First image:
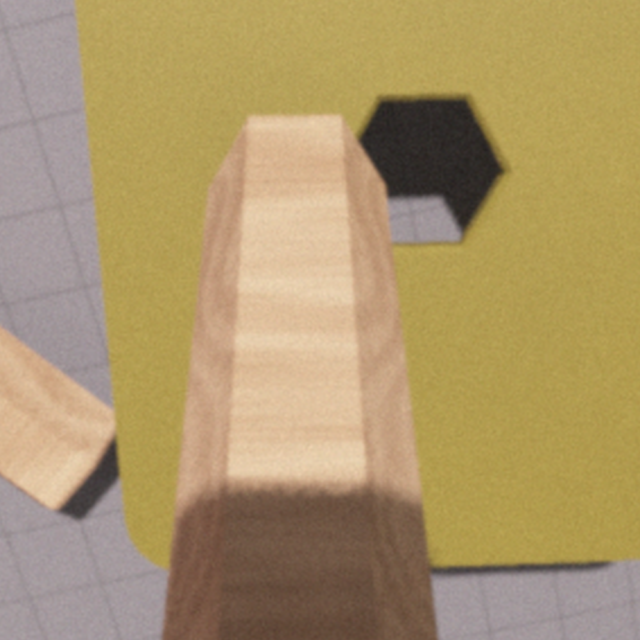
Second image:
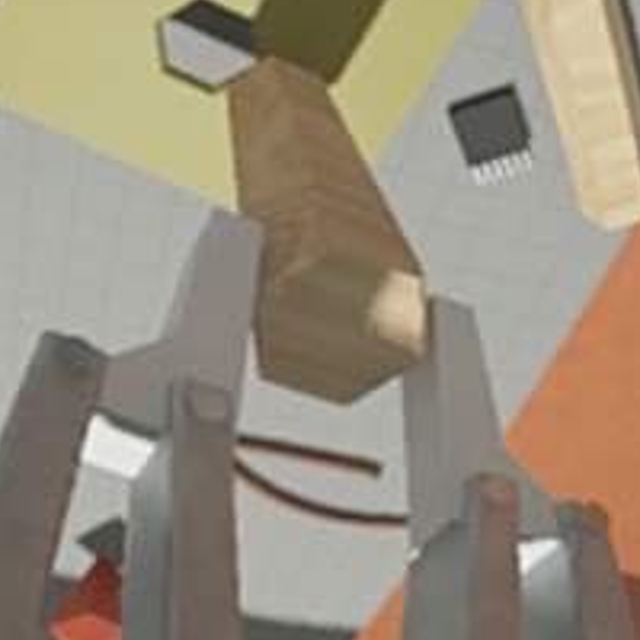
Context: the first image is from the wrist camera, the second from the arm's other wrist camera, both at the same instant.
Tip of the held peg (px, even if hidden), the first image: [296, 183]
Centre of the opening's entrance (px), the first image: [422, 175]
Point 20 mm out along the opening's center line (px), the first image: [437, 200]
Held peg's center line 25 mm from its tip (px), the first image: [297, 271]
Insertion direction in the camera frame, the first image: [-0.03, -0.40, 0.91]
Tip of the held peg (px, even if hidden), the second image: [275, 107]
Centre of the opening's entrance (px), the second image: [206, 46]
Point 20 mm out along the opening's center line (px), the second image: [194, 85]
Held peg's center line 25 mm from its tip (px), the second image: [284, 138]
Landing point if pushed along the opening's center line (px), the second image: [278, 84]
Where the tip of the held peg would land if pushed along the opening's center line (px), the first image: [295, 170]
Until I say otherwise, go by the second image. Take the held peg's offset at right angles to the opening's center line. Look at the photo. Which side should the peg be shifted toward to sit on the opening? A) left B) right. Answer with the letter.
A
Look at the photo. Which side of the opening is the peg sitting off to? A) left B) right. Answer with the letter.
B
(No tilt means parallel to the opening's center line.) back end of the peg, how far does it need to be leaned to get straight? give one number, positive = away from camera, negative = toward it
+18°
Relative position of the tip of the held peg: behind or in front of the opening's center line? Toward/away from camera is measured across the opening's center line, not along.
Behind
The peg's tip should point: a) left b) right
b
